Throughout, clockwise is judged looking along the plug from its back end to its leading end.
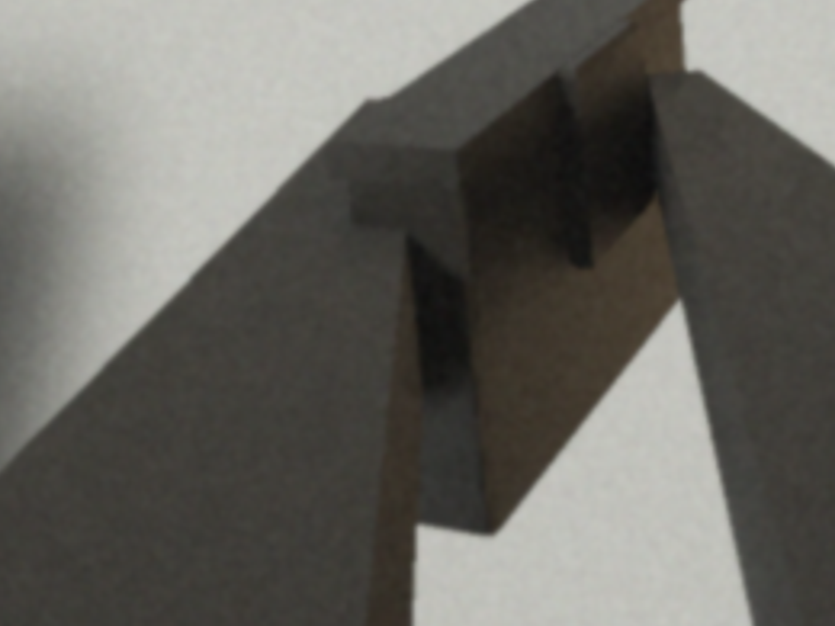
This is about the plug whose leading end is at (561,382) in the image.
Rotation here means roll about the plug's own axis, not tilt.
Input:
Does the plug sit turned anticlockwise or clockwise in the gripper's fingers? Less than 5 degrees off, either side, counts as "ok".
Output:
clockwise
